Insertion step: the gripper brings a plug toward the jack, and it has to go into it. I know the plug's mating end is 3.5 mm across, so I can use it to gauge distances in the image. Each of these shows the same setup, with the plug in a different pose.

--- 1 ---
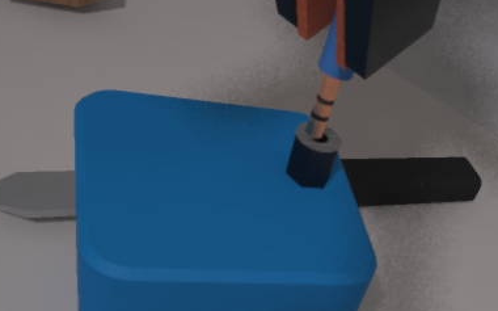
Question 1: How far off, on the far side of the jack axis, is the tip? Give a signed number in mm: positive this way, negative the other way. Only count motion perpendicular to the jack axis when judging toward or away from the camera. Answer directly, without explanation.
-3
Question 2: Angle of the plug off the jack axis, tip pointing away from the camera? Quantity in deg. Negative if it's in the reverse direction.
-2
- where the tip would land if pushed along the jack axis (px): [310, 143]

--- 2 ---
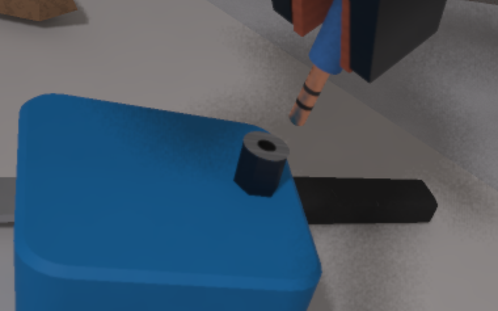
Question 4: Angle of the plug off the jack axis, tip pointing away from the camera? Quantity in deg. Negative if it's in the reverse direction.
4
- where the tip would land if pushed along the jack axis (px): [286, 152]

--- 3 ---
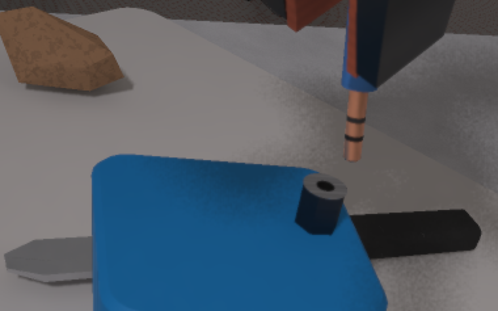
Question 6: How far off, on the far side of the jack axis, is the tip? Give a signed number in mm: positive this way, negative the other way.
-7
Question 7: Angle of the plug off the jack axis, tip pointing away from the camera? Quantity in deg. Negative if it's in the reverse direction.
-5
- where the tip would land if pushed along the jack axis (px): [337, 208]

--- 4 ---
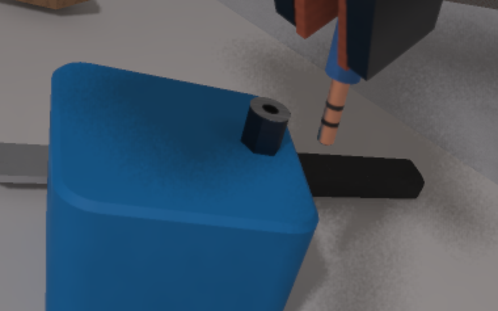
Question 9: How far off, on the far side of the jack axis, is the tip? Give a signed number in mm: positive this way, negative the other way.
-26
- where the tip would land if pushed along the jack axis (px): [307, 188]
